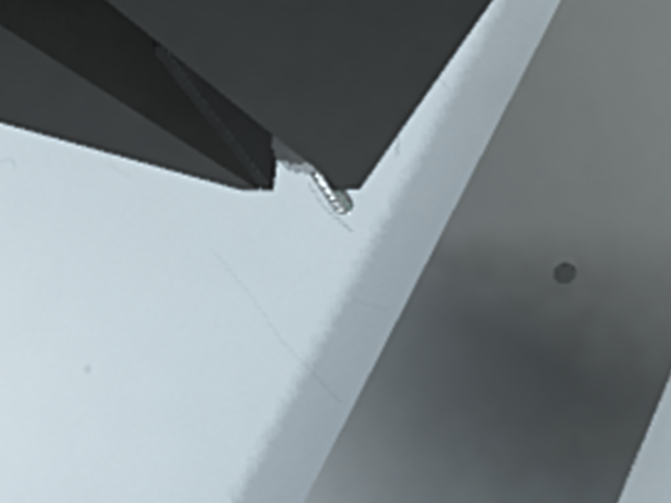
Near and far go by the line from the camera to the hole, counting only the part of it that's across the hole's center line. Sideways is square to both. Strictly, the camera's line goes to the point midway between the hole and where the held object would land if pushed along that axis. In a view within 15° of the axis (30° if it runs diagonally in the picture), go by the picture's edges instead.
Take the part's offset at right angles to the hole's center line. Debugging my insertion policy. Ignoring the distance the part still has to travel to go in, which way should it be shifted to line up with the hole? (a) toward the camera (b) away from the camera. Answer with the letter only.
a
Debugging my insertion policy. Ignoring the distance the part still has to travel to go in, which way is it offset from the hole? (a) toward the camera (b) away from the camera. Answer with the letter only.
b
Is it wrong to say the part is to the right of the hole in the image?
Yes
